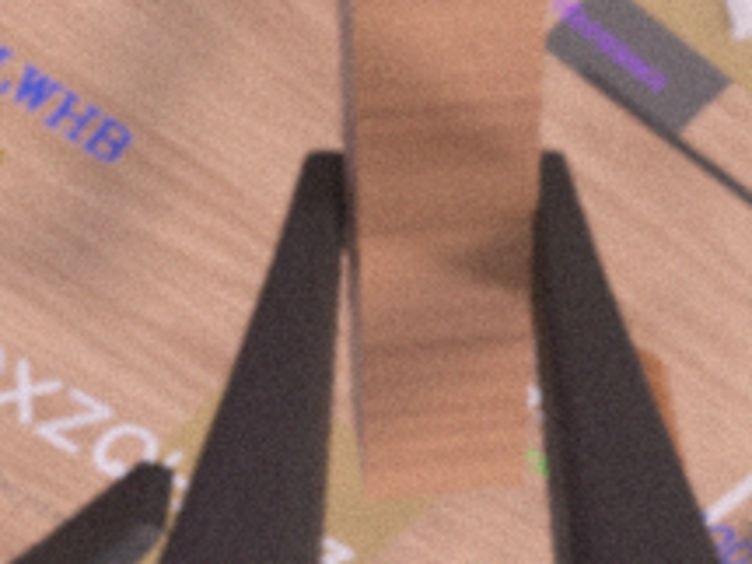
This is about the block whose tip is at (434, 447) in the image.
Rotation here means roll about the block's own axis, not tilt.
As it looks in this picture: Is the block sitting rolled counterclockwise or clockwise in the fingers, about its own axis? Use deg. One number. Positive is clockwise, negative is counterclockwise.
-8

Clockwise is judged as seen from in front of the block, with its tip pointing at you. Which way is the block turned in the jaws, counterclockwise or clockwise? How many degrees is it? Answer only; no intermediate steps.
8° clockwise

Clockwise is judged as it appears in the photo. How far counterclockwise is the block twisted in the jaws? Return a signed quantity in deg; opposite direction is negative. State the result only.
+8
